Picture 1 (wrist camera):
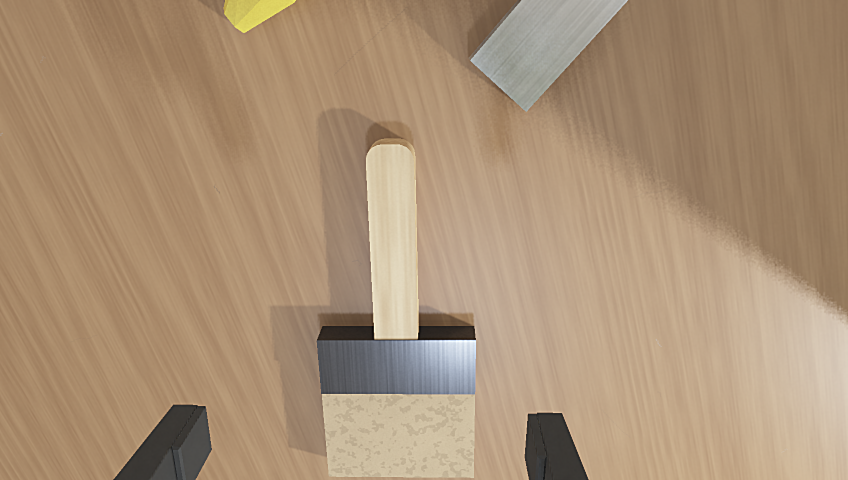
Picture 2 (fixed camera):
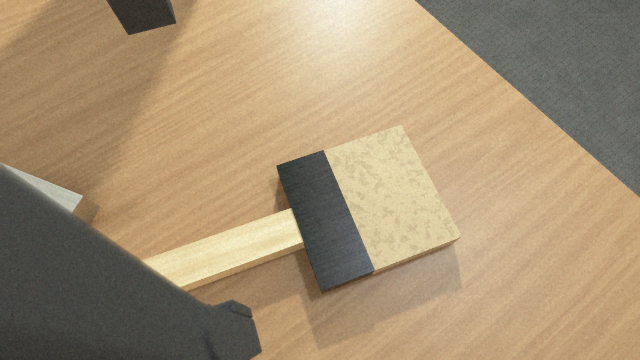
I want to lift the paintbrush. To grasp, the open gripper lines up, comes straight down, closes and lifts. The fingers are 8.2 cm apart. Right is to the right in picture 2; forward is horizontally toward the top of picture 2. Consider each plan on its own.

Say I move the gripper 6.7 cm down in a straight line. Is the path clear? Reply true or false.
true

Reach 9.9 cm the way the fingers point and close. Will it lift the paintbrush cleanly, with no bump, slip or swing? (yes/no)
yes

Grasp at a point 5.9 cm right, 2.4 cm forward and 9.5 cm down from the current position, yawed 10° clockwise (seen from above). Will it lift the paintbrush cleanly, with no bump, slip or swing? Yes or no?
Yes

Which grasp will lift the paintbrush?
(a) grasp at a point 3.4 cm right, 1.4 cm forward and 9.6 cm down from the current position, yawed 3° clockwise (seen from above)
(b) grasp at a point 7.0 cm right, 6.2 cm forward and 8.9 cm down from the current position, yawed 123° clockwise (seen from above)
(a)

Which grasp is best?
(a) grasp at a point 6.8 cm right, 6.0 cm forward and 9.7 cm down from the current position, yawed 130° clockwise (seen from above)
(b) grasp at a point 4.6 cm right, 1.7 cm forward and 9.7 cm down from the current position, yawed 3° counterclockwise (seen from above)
(b)

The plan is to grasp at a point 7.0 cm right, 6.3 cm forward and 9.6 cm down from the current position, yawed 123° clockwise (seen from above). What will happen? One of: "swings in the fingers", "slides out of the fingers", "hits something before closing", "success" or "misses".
slides out of the fingers

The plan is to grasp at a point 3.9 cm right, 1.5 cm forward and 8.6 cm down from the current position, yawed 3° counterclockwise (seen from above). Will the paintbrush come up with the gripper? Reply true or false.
false

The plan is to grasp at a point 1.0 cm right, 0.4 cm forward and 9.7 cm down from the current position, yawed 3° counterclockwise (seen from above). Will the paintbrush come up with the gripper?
Yes.

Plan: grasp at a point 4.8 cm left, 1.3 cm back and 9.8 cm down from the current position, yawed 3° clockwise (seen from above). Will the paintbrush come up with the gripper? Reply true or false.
true
